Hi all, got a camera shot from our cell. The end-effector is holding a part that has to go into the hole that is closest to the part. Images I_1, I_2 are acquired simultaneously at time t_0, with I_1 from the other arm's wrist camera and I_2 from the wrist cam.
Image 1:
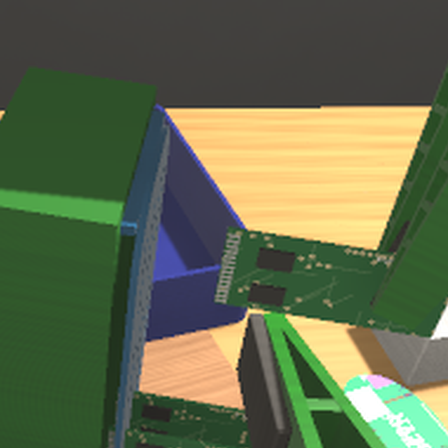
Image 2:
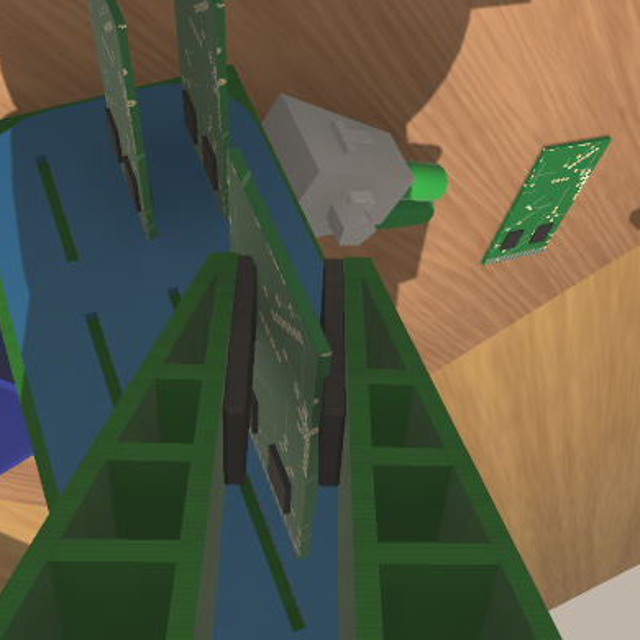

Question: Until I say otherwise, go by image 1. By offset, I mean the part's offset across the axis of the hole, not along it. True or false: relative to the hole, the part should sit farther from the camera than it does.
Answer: False

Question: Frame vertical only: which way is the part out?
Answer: Toward the bottom

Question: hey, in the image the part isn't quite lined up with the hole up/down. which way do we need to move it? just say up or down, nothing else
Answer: up

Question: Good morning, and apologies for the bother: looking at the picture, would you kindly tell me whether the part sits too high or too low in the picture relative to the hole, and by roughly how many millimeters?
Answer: Too low, by 5 mm
